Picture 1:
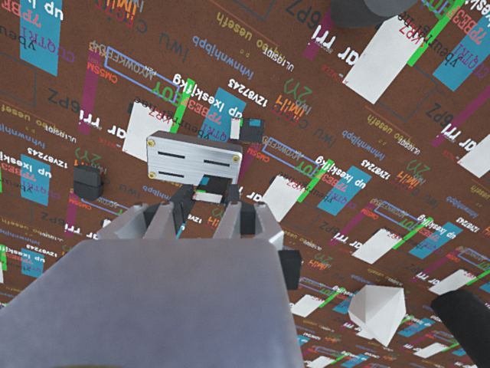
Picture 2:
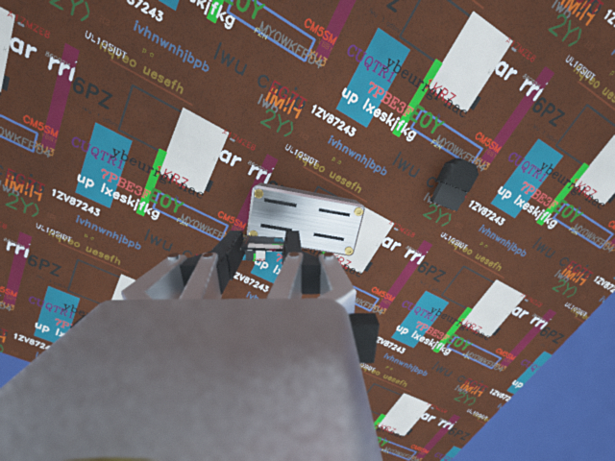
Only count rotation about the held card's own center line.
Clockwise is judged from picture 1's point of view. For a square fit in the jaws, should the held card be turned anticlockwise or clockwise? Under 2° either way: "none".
Anticlockwise
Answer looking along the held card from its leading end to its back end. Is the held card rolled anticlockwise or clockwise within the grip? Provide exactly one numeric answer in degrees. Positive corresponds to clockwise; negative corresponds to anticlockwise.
-5
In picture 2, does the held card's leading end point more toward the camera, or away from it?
Away
